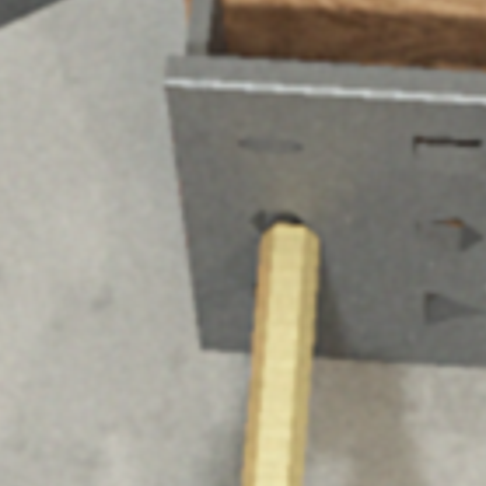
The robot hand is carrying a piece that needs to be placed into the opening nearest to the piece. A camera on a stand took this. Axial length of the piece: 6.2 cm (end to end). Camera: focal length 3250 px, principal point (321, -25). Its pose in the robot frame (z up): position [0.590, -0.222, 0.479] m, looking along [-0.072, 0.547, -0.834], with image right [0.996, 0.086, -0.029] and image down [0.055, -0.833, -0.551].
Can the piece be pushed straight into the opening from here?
Not yet. Swing the piece's rear end 2° nearer to the camera, pivoting on its tip. Shift the piece 2.2 mm to the left and 1.9 mm nearer to the camera. Then push it straight in.
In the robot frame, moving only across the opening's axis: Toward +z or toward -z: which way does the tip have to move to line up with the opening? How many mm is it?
+z, 2.1 mm
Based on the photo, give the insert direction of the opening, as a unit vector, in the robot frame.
[0.00, 1.00, 0.00]
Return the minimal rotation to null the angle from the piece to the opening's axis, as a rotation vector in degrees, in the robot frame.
[-2, 0, -1]
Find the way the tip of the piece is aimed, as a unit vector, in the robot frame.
[-0.02, 1.00, 0.04]
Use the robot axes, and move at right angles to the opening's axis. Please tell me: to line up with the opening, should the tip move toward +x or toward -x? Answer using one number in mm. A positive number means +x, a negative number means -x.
-2.0
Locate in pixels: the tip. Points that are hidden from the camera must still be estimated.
(290, 234)
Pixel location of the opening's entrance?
(277, 225)
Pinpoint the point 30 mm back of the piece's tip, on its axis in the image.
(277, 418)
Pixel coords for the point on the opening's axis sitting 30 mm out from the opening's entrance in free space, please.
(258, 405)
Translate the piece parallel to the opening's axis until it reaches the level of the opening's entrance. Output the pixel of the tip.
(290, 232)
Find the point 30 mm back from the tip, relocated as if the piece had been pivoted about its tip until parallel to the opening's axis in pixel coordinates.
(272, 414)
